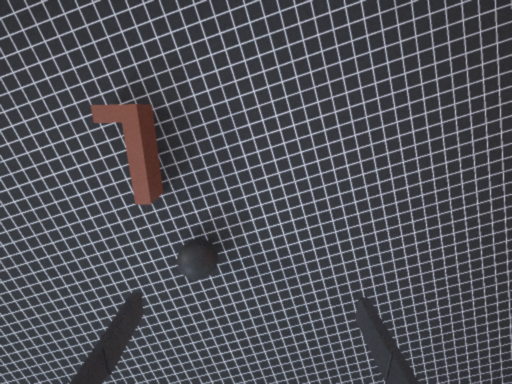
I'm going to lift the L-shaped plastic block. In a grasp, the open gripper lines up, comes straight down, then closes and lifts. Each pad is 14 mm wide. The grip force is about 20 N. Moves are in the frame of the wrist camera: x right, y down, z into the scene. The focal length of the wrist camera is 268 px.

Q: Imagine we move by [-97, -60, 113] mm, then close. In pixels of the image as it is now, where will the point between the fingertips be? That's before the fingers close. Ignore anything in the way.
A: [149, 190]

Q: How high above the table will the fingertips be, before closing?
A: 22 mm

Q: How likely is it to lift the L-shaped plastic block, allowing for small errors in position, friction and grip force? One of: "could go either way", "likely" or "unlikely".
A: likely

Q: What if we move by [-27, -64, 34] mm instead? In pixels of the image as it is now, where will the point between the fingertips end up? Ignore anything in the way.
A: [208, 182]

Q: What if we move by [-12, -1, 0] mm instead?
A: [226, 303]

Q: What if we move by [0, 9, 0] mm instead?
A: [250, 323]

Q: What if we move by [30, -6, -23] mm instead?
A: [320, 315]

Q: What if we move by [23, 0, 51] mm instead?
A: [284, 274]

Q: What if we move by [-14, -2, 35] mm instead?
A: [228, 279]

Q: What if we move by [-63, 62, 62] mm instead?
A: [166, 353]
